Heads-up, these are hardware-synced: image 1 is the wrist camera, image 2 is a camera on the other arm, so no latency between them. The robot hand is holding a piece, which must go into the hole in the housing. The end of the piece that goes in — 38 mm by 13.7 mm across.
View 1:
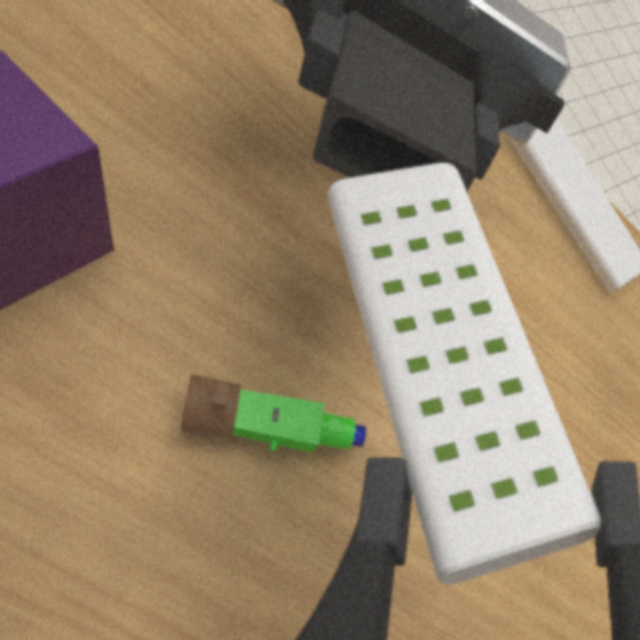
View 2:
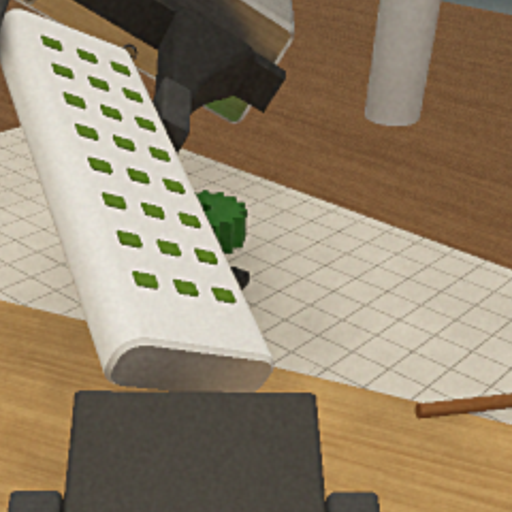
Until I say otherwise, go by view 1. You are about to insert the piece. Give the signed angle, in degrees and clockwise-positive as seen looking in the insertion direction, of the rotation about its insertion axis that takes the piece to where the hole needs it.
+29°
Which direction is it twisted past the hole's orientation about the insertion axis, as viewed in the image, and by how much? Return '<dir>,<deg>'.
counterclockwise,29
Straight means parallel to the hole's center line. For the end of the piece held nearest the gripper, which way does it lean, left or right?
right
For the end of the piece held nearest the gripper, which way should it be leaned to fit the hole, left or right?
left
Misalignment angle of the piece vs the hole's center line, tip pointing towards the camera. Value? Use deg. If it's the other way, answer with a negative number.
5
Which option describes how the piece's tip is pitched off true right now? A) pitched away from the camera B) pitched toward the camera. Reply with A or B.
B
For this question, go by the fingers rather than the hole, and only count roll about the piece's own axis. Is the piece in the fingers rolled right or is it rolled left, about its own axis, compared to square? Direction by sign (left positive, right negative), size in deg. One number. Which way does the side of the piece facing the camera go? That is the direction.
-2
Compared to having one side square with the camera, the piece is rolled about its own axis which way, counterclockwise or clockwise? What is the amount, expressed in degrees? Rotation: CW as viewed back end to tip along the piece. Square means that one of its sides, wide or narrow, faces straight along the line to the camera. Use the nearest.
9° clockwise
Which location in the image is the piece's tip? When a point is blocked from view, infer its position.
[394, 189]
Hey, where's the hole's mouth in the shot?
[396, 166]
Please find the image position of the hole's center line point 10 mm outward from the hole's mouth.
[394, 185]
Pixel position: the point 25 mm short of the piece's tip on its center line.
[417, 253]
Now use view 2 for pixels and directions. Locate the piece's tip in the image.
[195, 373]
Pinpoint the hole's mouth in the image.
[195, 423]
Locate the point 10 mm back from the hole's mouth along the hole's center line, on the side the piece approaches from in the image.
[196, 382]
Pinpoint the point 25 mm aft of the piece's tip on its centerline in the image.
[160, 286]
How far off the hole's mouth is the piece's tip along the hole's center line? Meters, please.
0.0121 m
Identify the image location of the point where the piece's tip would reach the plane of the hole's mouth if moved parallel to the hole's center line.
[195, 422]
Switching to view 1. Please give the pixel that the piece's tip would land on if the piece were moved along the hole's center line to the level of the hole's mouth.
[397, 166]
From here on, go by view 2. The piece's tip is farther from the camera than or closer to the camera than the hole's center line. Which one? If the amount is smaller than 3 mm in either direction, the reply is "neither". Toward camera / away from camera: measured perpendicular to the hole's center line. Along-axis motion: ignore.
neither
